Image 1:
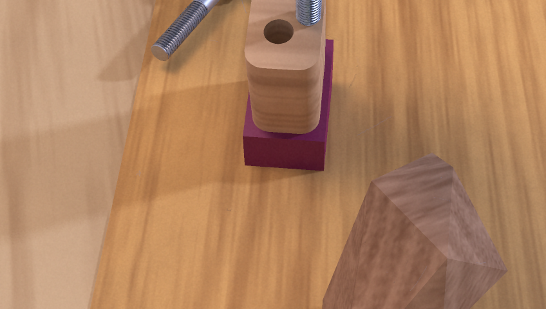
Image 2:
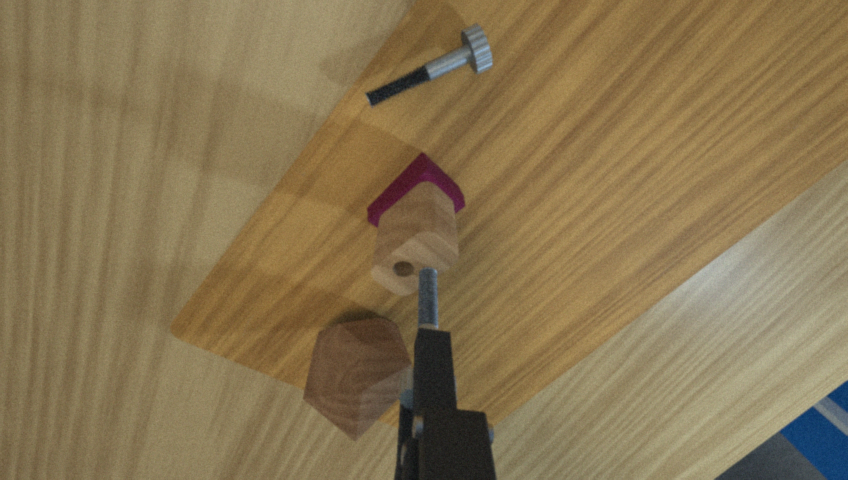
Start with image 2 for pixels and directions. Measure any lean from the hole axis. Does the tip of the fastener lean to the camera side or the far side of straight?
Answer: It leans to the camera side, by 3°.
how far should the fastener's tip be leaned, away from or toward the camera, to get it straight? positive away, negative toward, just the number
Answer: +3°
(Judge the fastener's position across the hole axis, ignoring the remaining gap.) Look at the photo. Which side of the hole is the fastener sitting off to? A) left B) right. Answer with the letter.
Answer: B
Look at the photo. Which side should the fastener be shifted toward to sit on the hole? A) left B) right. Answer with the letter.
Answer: A
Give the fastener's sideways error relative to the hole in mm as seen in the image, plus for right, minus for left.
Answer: +10.6 mm
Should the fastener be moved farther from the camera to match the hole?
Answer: No
